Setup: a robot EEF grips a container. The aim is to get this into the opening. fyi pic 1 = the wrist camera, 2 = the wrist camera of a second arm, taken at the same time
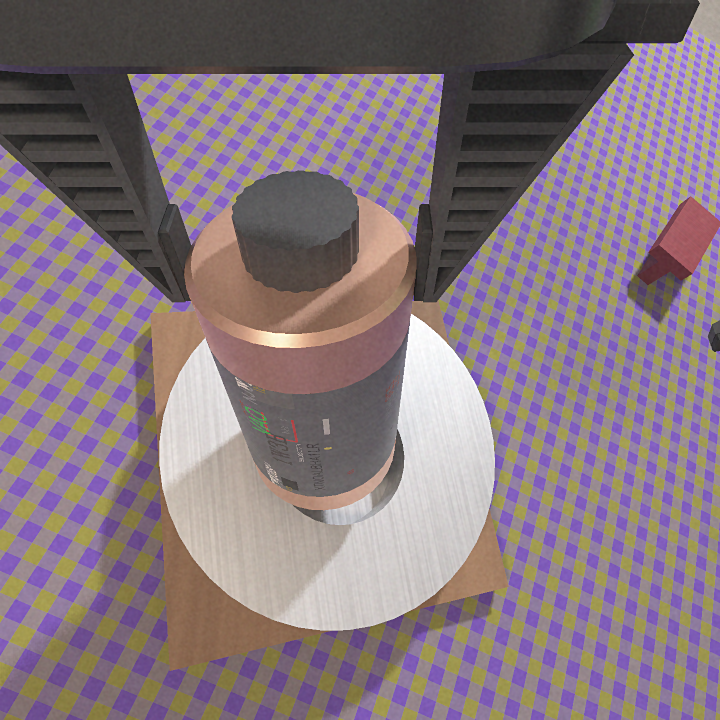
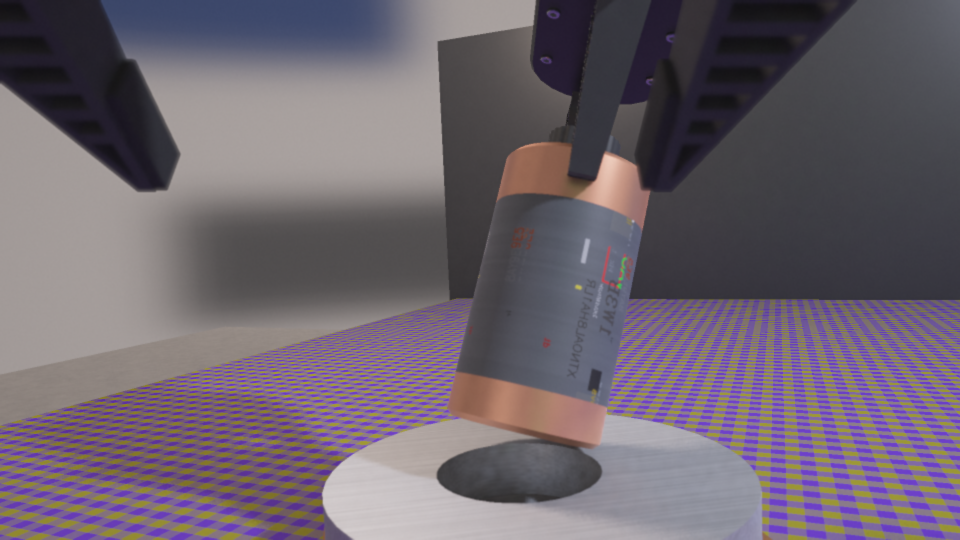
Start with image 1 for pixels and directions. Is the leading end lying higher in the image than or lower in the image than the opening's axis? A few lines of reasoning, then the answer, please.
Leading end at (324, 443), opening at (340, 453)
Gap along the axis ≈ 10.3 mm
Pushed straight in, it lands at (319, 448)
Its miss has a component of 4.3 px up in the image
Scale that way ≈ 2.46 px/mm
Offset = 4.3 / 2.46 = 1.7 mm
So: higher
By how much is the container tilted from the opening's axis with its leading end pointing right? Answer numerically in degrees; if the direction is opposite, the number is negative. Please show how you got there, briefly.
Leading end at (324, 443)
50 mm back along its center line: (315, 368)
If it were straight, that would be at (357, 410)
The difference has a component of 40.6 px left
At about 3.24 px/mm, that's 40.6 / 3.24 = 12.5 mm
Its back end leans asin(12.5 / 50) = 14° that way, so its leading end points right
So: 14
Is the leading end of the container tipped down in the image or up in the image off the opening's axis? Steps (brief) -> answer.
Leading end at (324, 443)
50 mm back along its center line: (315, 368)
If it were straight, that would be at (357, 410)
The difference has a component of 42.5 px up in the image
At about 3.16 px/mm, that's 42.5 / 3.16 = 13.4 mm
Its back end leans asin(13.4 / 50) = 16° that way, so its leading end points down in the image
So: down
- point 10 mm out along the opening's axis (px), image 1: (345, 449)
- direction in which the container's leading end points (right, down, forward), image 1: [0.00, 0.59, 0.81]
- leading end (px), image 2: (521, 431)
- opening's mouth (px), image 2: (518, 469)
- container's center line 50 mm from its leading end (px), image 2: (551, 293)
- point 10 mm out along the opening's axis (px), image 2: (517, 440)
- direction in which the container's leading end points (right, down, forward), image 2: [-0.23, 0.96, -0.18]
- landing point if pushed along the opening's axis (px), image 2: (522, 460)
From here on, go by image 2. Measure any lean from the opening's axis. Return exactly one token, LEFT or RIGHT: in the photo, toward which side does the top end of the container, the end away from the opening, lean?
RIGHT
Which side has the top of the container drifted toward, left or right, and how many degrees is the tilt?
Right, 15°
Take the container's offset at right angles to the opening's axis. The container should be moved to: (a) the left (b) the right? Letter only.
a
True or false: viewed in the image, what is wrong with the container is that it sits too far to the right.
True
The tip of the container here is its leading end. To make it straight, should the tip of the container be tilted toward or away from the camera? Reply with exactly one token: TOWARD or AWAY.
AWAY
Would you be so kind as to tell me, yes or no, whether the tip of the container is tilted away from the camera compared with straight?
No
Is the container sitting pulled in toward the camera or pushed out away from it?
Pushed out away from the camera, 8.7 mm.
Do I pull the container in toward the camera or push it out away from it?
Pull it in toward the camera, 8.7 mm.
